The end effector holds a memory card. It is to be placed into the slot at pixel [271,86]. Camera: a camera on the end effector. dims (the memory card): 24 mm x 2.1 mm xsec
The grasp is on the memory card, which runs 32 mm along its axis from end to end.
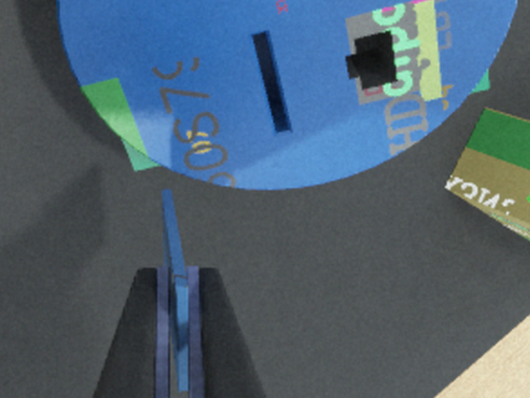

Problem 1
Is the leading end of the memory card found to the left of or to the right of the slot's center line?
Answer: Left

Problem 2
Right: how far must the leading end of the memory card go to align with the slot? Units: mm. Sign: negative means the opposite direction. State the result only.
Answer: 25.7

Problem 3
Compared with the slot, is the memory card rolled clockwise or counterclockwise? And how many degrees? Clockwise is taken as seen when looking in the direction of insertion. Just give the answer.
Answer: 15 deg clockwise

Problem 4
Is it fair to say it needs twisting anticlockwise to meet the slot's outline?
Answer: Yes

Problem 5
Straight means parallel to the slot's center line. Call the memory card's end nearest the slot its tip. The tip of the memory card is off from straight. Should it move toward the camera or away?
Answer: toward

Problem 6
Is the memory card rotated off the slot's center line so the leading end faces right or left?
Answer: Left

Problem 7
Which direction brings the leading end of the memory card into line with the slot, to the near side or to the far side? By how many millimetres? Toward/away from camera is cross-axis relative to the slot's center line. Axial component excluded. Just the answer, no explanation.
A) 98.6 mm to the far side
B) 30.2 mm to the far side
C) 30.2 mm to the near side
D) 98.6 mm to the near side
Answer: C

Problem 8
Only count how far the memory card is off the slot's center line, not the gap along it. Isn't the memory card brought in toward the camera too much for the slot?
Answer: No
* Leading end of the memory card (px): [167, 235]
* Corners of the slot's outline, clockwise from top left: [252, 36], [266, 33], [289, 131], [276, 134]
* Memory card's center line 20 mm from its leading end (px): [176, 295]
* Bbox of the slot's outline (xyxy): [252, 33, 289, 134]
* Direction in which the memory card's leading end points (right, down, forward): [-0.07, -0.39, 0.92]
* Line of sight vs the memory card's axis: 36 deg
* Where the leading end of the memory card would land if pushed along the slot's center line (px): [167, 207]
